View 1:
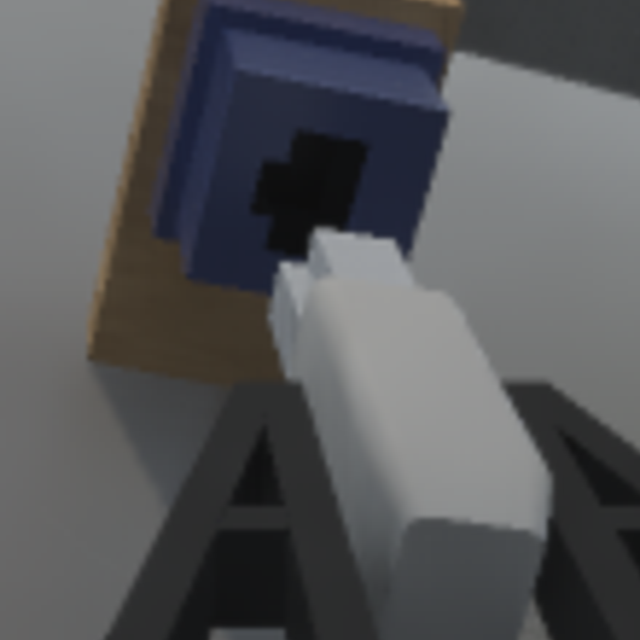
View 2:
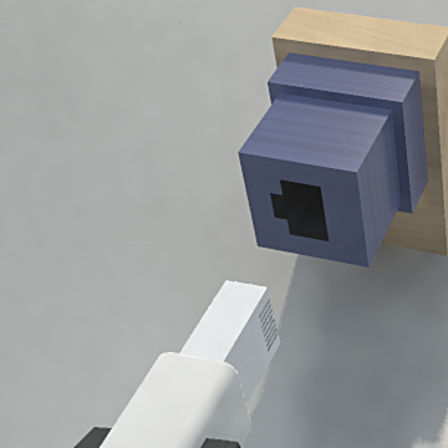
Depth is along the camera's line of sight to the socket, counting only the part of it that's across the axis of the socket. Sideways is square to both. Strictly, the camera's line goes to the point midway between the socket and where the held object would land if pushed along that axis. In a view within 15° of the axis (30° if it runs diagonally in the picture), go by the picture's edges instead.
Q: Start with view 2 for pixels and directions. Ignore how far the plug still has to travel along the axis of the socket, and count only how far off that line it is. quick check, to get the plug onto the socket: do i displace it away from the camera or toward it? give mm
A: toward the camera, 2.0 mm
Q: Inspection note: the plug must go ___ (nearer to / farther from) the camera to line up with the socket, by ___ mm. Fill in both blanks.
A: Nearer to, 2.0 mm
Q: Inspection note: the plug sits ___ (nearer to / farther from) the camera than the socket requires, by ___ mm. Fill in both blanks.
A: Farther from, 2.0 mm
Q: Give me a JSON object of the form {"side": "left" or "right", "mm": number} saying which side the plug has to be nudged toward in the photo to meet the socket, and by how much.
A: {"side": "left", "mm": 1.1}
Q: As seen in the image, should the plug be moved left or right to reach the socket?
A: Left
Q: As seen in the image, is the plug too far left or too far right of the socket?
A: Too far right
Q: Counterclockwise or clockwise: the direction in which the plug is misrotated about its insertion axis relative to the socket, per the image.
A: counterclockwise
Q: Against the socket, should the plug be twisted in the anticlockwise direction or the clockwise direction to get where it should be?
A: clockwise
